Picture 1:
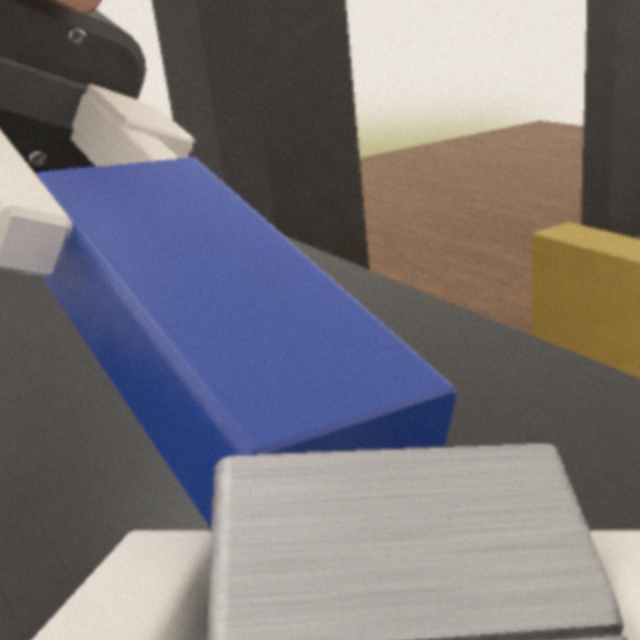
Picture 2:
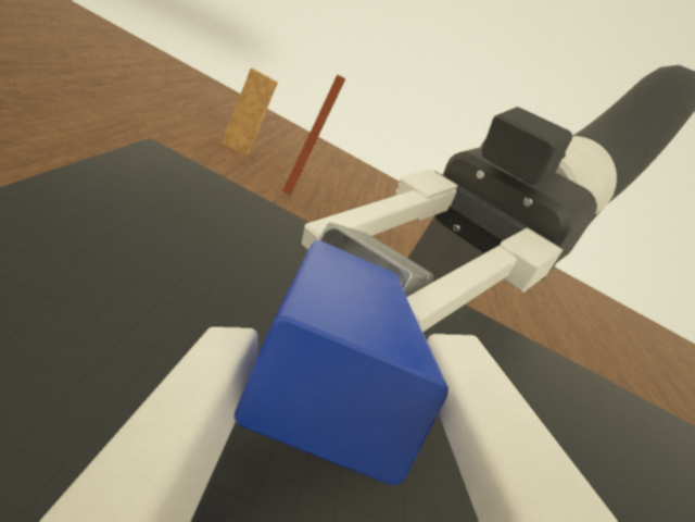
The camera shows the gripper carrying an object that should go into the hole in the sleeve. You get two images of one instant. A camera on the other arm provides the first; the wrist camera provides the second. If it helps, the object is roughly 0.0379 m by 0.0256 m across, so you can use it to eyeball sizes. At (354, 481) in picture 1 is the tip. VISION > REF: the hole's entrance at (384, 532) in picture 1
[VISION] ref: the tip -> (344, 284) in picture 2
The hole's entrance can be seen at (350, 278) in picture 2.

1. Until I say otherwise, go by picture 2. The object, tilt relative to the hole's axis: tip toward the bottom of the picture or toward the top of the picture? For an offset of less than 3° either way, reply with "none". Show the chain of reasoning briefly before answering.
Tip at (344, 284)
50 mm back along its center line: (343, 325)
If it were straight, that would be at (278, 283)
The difference has a component of 39.6 px toward the bottom of the picture
At about 3.27 px/mm, that's 39.6 / 3.27 = 12.1 mm
Its rear end leans asin(12.1 / 50) = 14° that way, so its tip points toward the top of the picture
=> up

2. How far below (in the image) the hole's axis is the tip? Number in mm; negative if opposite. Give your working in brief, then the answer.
Tip at (344, 284), hole at (350, 278)
Gap along the axis ≈ 11.1 mm
Pushed straight in, it lands at (354, 284)
Its miss has a component of 5.5 px toward the bottom of the picture
Scale that way ≈ 2.3 px/mm
Offset = 5.5 / 2.3 = 2.4 mm
=> 2.4

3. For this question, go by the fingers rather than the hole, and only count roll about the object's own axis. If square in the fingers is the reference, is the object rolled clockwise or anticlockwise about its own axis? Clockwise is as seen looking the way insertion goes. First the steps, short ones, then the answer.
Across its tip, its midline runs from (303, 266) to (384, 301)
Square in the fingers, that would run from (300, 282) to (388, 285)
So it's rolled about 22° clockwise
=> clockwise

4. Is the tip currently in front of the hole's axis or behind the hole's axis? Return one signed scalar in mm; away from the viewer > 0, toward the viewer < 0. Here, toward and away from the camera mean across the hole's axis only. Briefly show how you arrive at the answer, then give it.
Picture 2: tip at (344, 284), hole at (350, 278)
Picture 1: tip at (354, 481), hole at (384, 532)
Let g be the gap along the axis, d the offset away from picture 2's camera, and s the offset downward in picture 2
s ≈ 2.4 mm
In picture 2 it looks 2.2 mm out along the axis: 0.4 g + 0.92 d - 0.01 s = 2.2
In picture 1 it looks 8.4 mm out along the axis: 0.77 g - 0.41 d - 0.49 s = 8.4
Solving: g = 11.1 mm, d = -2.4 mm
=> -2.4

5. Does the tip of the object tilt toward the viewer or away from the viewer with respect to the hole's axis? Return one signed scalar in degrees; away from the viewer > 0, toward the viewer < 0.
24

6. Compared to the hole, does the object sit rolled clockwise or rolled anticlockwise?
anticlockwise

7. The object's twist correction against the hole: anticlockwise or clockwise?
The twist correction is clockwise.
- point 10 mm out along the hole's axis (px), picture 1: (376, 481)
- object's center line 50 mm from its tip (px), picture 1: (212, 320)
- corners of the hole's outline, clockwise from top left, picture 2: (329, 224), (408, 274), (371, 336), (297, 282)
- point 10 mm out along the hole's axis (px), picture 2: (340, 278)
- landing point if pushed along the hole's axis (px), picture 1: (361, 537)

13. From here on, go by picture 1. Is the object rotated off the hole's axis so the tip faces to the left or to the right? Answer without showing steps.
right

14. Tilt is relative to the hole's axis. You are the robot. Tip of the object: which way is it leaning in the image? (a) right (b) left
a
